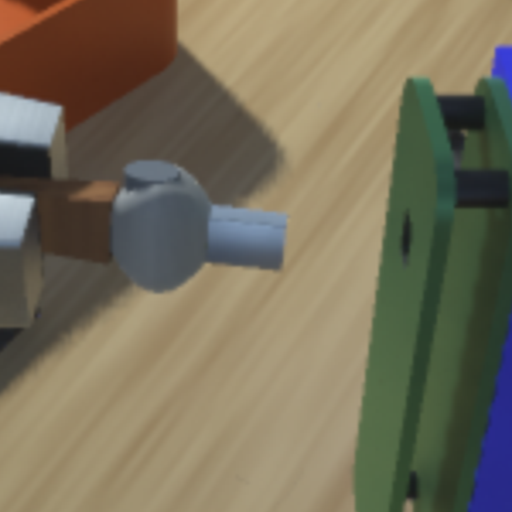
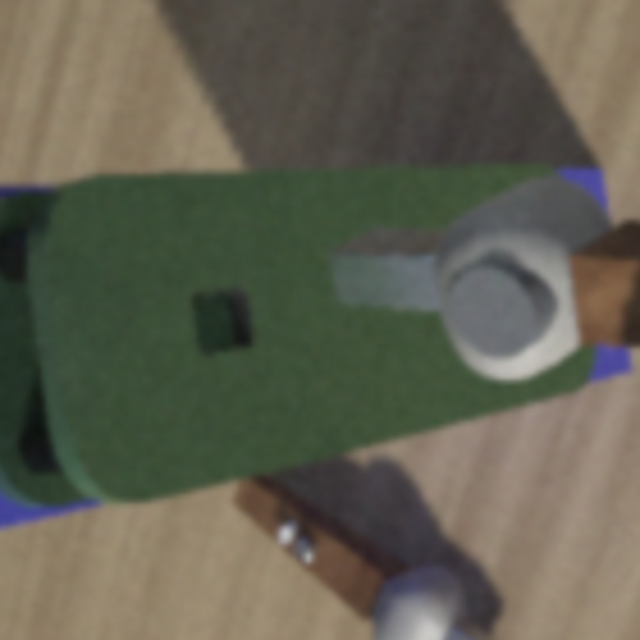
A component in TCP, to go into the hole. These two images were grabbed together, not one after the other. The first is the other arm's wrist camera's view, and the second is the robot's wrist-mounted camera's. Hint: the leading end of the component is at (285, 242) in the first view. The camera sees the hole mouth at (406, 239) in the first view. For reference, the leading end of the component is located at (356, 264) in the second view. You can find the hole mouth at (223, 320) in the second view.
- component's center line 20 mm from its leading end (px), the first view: (135, 225)
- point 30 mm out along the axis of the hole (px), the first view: (186, 242)
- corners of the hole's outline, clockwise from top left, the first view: (406, 206), (412, 230), (406, 271), (400, 247)
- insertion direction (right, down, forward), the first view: [0.99, -0.03, 0.17]
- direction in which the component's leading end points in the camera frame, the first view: [0.99, 0.11, 0.04]
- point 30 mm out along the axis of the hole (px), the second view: (509, 278)
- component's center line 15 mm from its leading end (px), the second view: (514, 275)
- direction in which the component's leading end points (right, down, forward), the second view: [-0.83, -0.02, 0.55]
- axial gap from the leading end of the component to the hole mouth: 17 mm
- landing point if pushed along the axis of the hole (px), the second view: (202, 289)
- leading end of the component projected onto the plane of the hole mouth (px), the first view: (411, 240)
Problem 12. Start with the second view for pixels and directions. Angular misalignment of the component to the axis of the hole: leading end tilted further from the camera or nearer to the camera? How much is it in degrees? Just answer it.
1° further
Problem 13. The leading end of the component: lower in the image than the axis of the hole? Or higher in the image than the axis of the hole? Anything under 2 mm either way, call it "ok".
higher
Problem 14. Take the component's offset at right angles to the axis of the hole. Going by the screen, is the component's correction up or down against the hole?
The correction is down on the screen.
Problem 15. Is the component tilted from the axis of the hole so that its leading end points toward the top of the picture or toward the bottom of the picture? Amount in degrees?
11° up
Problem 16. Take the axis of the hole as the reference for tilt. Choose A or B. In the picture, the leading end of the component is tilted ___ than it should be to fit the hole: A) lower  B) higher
B
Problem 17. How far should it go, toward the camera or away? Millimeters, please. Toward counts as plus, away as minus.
-2 mm
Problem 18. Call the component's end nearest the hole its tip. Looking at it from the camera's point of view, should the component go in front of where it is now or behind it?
behind
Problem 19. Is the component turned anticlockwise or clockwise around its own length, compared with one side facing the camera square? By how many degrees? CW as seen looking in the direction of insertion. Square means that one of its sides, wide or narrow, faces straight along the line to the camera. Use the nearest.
20° anticlockwise
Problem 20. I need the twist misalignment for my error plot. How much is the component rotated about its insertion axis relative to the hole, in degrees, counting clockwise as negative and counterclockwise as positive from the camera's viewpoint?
15°
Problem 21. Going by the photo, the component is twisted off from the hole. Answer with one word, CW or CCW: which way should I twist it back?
CW
